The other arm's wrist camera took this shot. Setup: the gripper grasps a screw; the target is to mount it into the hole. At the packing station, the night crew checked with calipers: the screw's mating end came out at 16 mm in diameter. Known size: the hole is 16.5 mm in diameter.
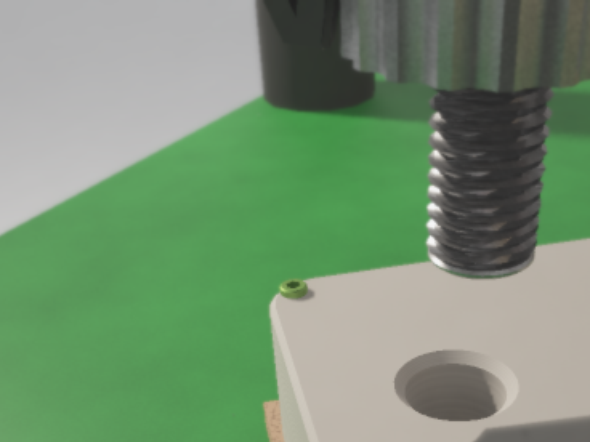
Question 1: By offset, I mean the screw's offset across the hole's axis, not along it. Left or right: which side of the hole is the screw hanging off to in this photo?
right
